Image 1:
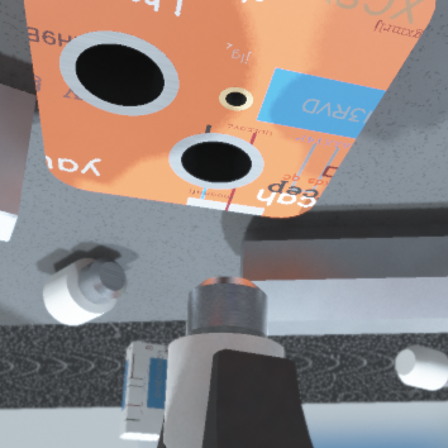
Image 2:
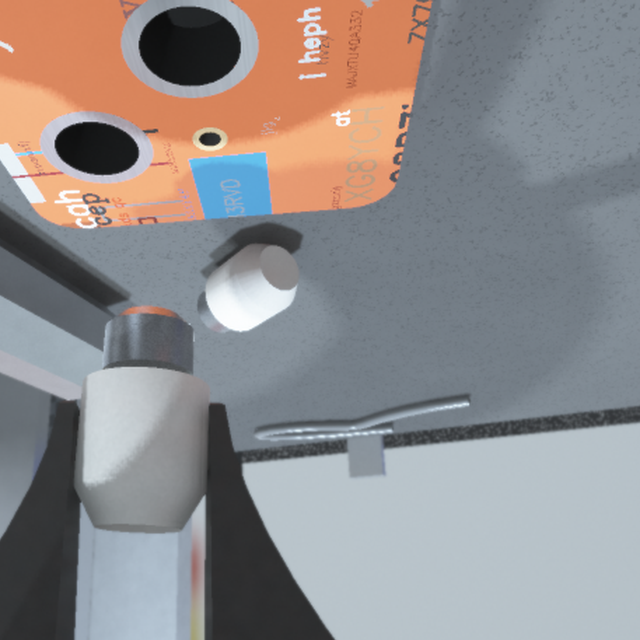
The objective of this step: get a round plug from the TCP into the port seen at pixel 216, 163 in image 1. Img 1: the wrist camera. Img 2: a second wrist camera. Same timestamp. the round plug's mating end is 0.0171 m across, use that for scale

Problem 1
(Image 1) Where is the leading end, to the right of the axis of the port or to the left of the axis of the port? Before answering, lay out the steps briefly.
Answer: Leading end at (228,287), port at (216,163)
Gap along the axis ≈ 39.2 mm
Pushed straight in, it lands at (233,133)
Its miss has a component of 15.6 px right
Scale that way ≈ 4.13 px/mm
Offset = 15.6 / 4.13 = 3.8 mm
Answer: Right
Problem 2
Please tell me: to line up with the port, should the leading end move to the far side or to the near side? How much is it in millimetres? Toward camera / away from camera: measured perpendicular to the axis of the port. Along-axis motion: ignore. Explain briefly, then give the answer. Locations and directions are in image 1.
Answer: Image 1: leading end at (228,287), port at (216,163)
Image 2: leading end at (151,318), port at (97,149)
Let g be the gap along the axis, d the offset away from image 1's camera, and s the offset to the right in image 1
s ≈ 3.8 mm
In image 1 it looks 25.4 mm out along the axis: 0.82 g + 0.57 d - 0.01 s = 25.4
In image 2 it looks 12.4 mm across the axis (right is positive): -0.87 d + 0.49 s = 12.4
Solving: g = 39.4 mm, d = -12.1 mm
Answer: Far side, 12.1 mm
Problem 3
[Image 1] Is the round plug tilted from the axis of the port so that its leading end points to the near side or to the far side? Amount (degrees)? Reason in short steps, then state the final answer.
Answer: Leading end at (228,287)
10 mm back along its center line: (227,331)
If it were straight, that would be at (227,331)
The difference has a component of 0.4 px to the far side
At about 1.59 px/mm, that's 0.4 / 1.59 = 0.3 mm
Its back end leans asin(0.3 / 10) = 2° that way, so its leading end points to the near side
Answer: Near side, 2 deg
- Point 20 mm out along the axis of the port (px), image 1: (213,233)
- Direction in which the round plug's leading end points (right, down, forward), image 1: [0.00, -0.96, 0.29]
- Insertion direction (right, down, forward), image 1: [0.00, -0.95, 0.32]
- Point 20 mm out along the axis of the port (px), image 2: (91,232)
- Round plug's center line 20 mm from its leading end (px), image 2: (144,418)
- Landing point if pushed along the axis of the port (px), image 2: (156,149)
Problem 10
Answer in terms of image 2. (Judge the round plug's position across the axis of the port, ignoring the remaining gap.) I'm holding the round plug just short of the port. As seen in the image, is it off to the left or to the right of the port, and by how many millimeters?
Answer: To the right, 12.6 mm
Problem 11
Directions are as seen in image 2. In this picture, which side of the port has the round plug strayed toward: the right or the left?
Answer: It has strayed toward the right.
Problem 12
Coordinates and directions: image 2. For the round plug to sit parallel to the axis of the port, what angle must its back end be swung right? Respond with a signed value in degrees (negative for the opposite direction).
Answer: 1
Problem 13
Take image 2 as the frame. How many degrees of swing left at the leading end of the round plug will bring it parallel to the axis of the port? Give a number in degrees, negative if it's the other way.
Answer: 1
